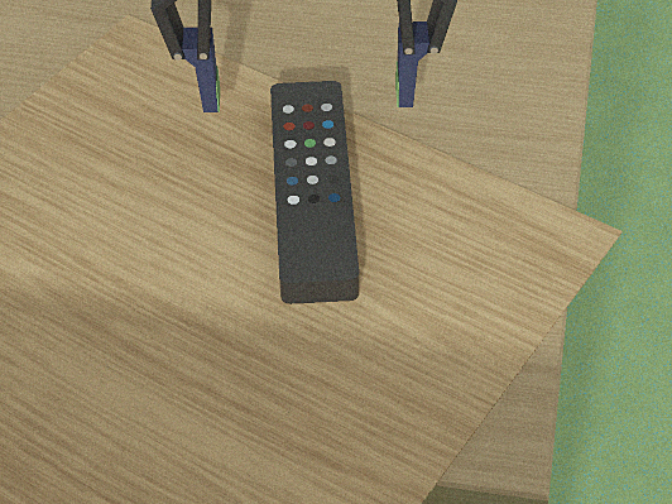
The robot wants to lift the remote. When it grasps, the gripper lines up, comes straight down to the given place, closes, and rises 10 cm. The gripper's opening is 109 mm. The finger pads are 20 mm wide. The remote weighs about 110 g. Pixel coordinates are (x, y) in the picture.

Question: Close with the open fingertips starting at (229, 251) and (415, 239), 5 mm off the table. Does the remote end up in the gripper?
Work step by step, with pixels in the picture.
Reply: Way in: clear.
The fingers overlap it by 13 mm from their tips.
Width at the pads: 45 mm
Once gripped, the pads press on it head-on.
Weight: about 110 g
Center of mass: (312, 186), 46 mm horizontally from the middle of where it's gripped
The pads can hold that.
Answer: Yes.
